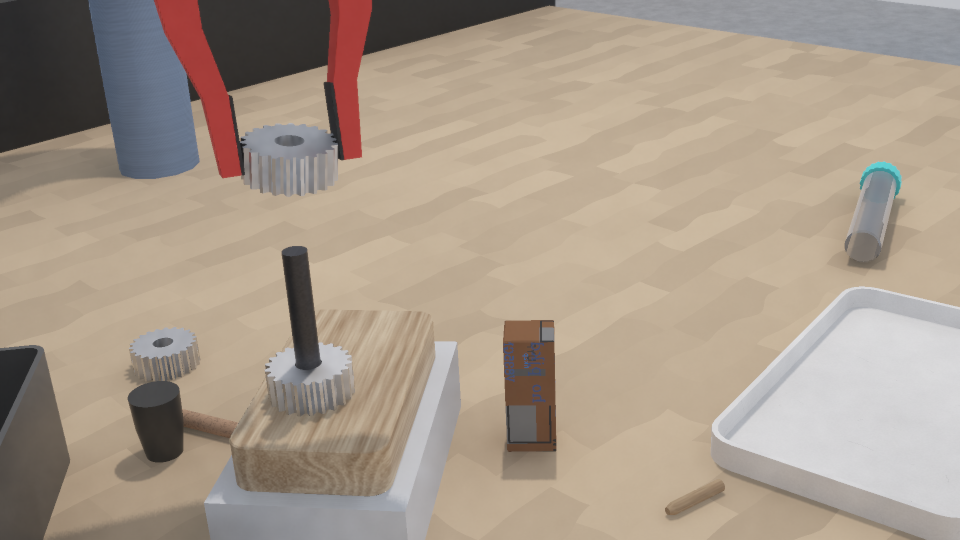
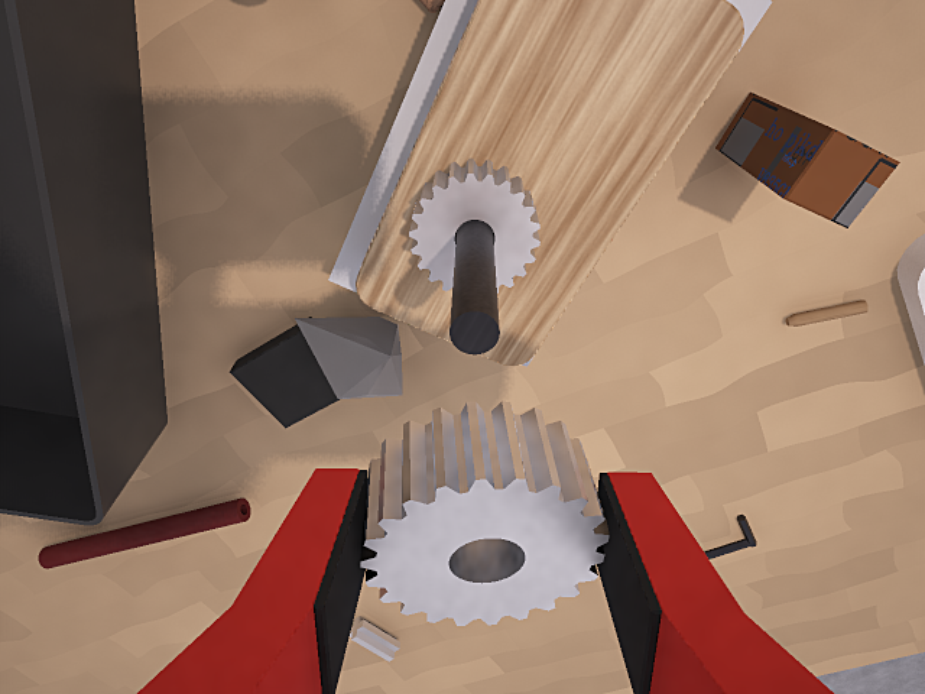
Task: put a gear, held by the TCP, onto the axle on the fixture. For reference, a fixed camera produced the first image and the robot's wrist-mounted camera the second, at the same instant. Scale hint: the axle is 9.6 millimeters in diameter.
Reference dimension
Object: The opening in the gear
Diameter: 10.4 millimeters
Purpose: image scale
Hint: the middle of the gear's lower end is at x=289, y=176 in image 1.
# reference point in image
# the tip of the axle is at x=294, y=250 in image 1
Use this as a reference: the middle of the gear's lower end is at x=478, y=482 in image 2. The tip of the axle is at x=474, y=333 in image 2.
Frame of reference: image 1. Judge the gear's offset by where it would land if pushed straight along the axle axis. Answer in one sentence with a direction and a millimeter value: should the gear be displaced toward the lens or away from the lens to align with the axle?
It should be displaced 7.6 mm away from the lens.
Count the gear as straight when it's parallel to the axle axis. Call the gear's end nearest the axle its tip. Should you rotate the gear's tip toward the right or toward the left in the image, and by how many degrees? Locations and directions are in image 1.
Toward the right, 5.8°
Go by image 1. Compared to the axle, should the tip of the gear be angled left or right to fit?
Right.
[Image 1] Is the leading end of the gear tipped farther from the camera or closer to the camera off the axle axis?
Farther
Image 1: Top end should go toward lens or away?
away
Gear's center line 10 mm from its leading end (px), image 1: x=289, y=150
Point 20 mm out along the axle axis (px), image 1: x=288, y=200
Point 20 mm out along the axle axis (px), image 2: x=474, y=396
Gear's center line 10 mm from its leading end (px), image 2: x=484, y=538
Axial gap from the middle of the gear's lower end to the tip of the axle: 31.7 mm
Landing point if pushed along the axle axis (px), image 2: x=477, y=367
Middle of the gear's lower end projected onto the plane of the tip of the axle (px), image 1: x=299, y=258
